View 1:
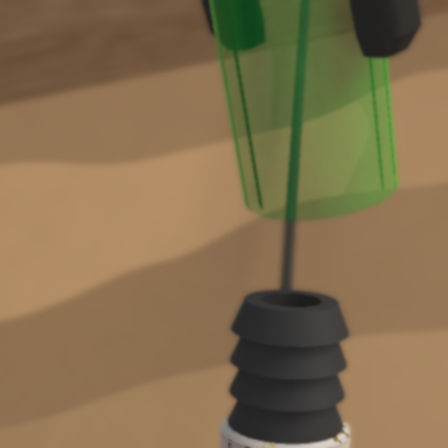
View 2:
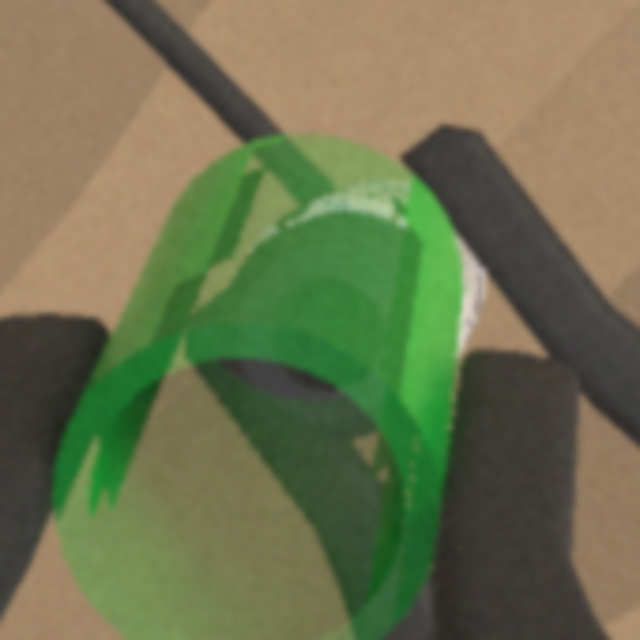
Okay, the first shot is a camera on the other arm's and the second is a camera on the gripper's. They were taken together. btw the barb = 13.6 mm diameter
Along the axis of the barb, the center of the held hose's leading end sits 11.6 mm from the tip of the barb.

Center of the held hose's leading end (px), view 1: (321, 193)
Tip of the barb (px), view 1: (291, 299)
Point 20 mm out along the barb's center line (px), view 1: (300, 114)
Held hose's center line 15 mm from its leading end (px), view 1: (302, 53)
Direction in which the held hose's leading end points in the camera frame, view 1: [0.13, 0.84, 0.52]
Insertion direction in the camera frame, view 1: [-0.06, 0.94, 0.34]
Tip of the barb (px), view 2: (326, 334)
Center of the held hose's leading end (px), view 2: (308, 281)
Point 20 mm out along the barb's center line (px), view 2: (292, 366)
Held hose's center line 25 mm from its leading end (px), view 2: (258, 463)
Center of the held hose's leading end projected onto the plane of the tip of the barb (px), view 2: (327, 269)
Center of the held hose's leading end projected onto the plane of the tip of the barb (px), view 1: (315, 295)
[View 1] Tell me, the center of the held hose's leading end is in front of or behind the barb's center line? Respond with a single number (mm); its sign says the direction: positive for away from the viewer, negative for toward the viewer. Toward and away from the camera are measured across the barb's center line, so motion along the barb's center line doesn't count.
3
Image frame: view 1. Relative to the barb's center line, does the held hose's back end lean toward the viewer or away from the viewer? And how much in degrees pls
Toward, 12 degrees
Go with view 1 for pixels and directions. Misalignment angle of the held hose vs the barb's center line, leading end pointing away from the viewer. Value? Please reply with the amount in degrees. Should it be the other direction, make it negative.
12
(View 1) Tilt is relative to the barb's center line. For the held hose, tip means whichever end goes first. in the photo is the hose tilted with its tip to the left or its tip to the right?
right
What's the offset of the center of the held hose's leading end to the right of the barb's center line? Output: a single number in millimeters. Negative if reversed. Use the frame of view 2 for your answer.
0
